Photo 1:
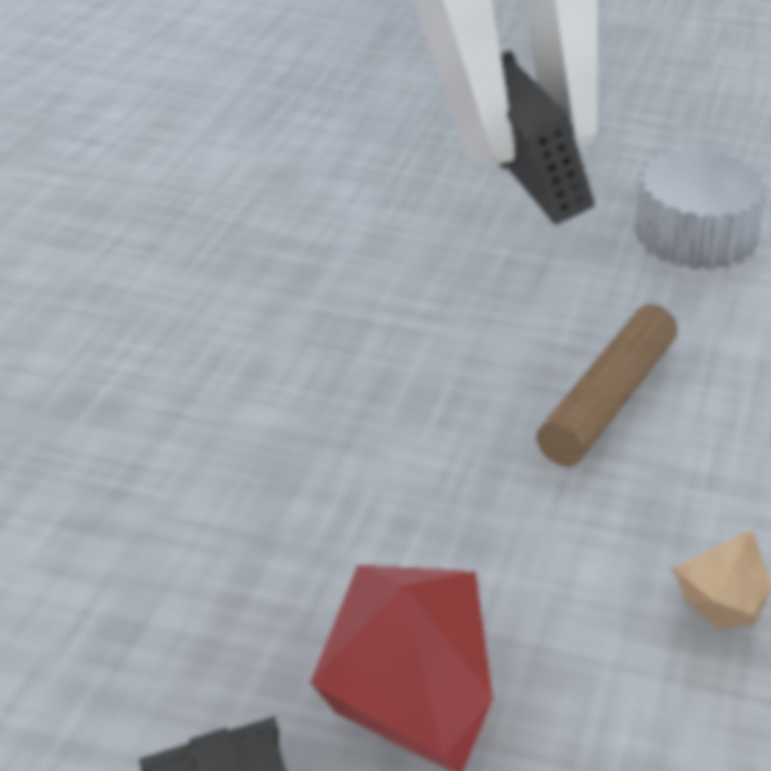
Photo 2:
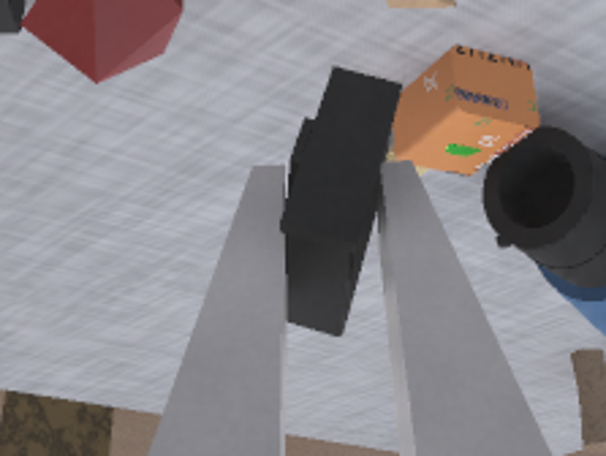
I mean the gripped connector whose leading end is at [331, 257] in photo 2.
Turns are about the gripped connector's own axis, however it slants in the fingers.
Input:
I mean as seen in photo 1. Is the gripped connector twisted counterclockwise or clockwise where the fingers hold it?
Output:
counterclockwise

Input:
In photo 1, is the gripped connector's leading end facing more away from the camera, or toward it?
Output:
toward

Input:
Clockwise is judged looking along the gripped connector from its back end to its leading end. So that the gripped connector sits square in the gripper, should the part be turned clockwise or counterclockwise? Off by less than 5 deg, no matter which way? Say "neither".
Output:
counterclockwise
